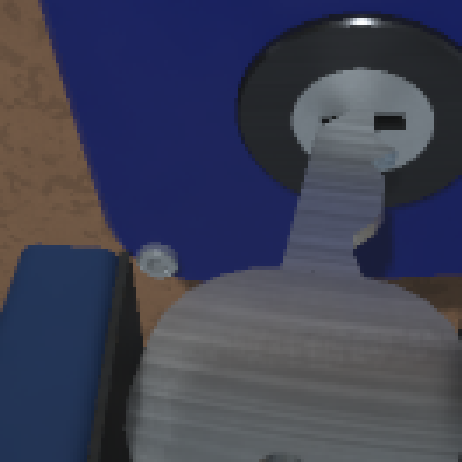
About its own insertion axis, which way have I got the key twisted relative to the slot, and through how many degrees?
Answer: Clockwise, through 7 degrees.
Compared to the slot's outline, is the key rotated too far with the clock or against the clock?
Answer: with
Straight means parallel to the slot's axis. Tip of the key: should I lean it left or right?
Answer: Left.
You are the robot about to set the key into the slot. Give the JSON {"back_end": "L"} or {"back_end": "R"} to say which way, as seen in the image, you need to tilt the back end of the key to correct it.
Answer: {"back_end": "R"}
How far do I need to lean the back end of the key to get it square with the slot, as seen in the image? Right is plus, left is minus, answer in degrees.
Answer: 6°
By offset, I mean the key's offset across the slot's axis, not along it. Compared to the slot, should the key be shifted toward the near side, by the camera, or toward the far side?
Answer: Toward the far side, 1 mm.
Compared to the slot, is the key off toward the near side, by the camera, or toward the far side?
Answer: Toward the near side, 1 mm.
